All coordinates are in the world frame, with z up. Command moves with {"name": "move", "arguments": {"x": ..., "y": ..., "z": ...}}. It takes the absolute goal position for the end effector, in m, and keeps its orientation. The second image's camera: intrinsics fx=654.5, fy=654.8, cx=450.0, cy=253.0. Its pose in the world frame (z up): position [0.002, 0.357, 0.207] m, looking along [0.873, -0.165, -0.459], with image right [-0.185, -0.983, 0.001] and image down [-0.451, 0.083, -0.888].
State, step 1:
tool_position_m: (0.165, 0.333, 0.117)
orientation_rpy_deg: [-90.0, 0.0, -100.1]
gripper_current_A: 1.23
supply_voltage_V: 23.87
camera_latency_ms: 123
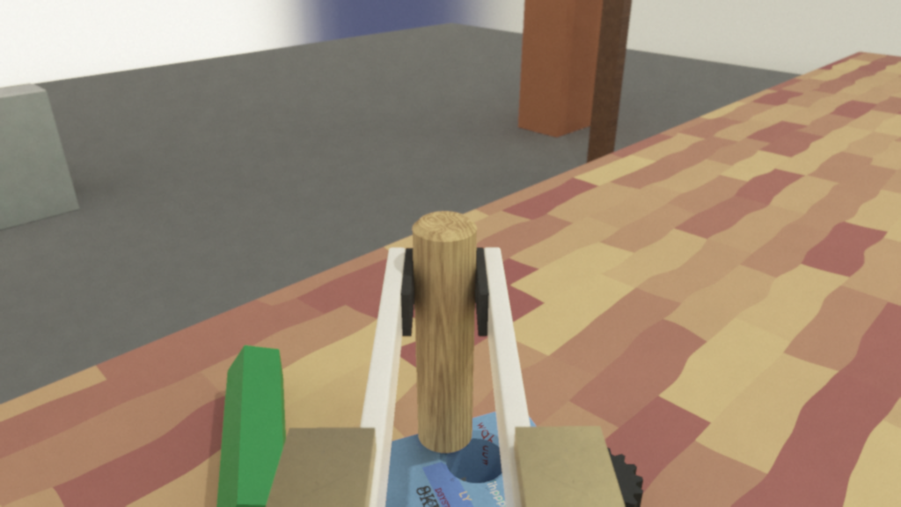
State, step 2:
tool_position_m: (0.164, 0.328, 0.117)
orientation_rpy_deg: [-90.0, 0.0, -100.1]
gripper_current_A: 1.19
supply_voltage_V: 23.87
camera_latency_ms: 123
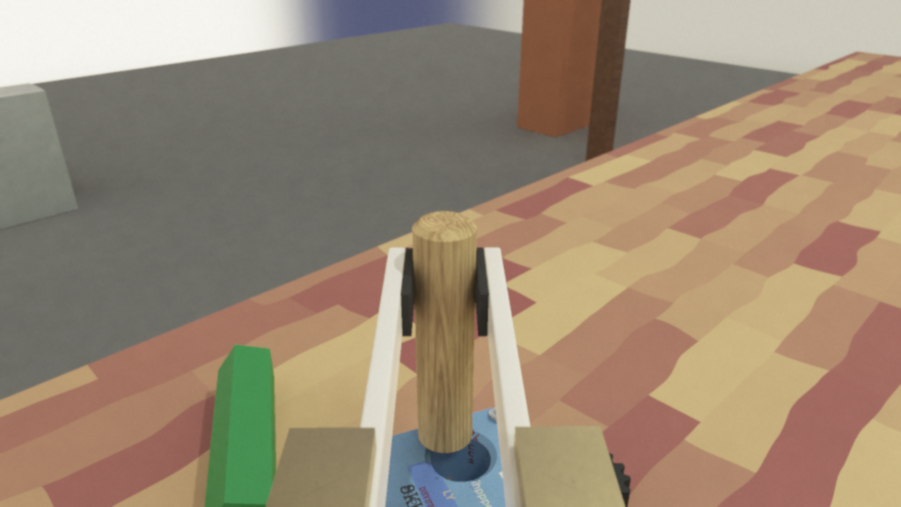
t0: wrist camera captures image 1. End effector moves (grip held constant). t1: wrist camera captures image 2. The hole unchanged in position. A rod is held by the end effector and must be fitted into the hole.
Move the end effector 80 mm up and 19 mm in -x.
{"name": "move", "arguments": {"x": 0.145, "y": 0.328, "z": 0.197}}

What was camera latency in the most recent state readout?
123 ms

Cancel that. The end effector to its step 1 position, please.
{"name": "move", "arguments": {"x": 0.165, "y": 0.333, "z": 0.117}}
